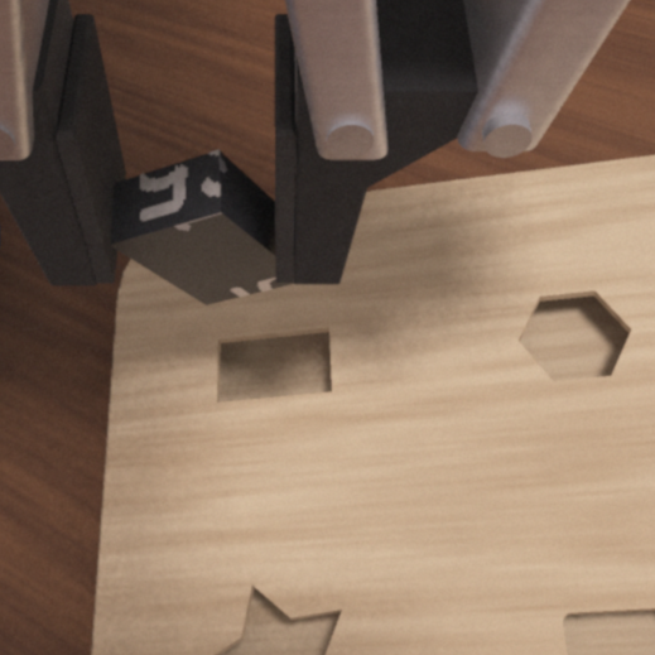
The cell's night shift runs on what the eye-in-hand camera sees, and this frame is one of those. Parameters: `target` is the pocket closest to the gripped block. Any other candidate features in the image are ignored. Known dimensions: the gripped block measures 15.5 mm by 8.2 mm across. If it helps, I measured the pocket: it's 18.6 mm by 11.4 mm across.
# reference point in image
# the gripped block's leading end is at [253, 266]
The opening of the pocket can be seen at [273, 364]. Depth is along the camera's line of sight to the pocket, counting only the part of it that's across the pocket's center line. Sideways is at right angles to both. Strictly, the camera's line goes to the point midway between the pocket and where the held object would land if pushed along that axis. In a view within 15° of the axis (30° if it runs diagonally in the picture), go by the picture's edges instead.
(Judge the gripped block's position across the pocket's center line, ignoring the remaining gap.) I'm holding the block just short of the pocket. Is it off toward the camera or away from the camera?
It's off away from the camera.

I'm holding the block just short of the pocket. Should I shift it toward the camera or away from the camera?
I should shift it toward the camera.

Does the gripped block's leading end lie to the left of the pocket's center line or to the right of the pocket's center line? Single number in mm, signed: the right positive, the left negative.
3.5

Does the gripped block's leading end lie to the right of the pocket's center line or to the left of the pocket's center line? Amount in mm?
Right, 3.5 mm

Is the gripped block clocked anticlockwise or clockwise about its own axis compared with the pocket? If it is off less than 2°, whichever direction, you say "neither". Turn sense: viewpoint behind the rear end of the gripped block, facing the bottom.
neither

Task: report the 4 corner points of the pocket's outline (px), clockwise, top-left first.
[218, 338], [329, 327], [332, 391], [217, 402]

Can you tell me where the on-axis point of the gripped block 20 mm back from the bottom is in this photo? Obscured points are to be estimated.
[175, 207]

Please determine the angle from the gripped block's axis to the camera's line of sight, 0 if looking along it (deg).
36°

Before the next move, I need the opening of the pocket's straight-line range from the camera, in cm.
15.2 cm

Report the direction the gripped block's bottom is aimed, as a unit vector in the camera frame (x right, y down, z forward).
[0.44, 0.29, 0.85]

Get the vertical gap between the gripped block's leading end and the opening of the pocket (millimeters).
25.5 mm

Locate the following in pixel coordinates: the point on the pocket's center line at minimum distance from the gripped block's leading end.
[235, 288]

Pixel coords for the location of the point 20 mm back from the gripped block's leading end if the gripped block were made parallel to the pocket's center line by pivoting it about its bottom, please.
[216, 182]

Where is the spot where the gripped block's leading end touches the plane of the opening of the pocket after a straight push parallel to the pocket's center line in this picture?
[288, 345]
